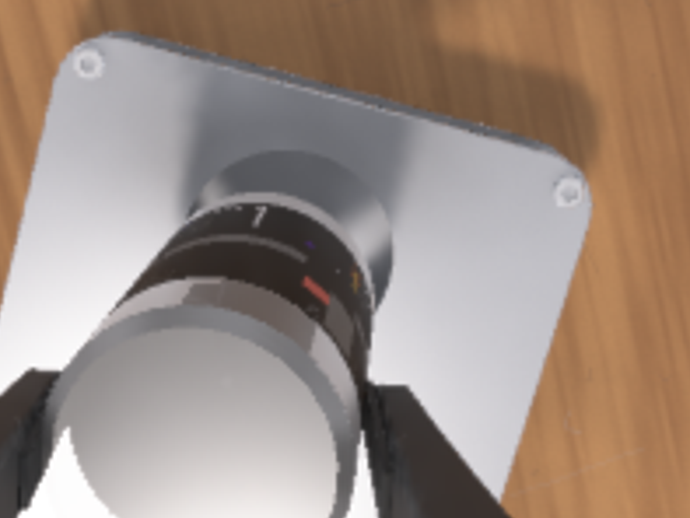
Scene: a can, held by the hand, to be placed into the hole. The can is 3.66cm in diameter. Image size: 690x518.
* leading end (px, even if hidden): x=263, y=298
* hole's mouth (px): x=286, y=255
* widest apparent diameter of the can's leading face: 196 px
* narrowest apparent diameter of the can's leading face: 187 px
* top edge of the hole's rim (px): x=287, y=149
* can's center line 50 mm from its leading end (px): x=221, y=398
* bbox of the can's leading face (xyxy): [168, 202, 361, 391]
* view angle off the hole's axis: 13.2°
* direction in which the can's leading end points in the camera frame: [0.13, -0.18, 0.98]
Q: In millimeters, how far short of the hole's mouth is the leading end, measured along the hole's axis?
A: Unclear when looking along the axis: roughly 14 to 38 mm. A side view would help.
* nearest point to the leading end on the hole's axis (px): x=284, y=279
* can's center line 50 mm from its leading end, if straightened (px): x=249, y=398
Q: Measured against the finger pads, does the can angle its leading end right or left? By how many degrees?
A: right, 5.7°
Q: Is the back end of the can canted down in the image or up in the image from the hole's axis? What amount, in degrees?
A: down, 0.1°
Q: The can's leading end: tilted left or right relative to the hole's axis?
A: right
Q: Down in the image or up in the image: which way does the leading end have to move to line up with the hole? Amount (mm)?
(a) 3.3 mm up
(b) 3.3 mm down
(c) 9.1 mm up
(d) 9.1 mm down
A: a
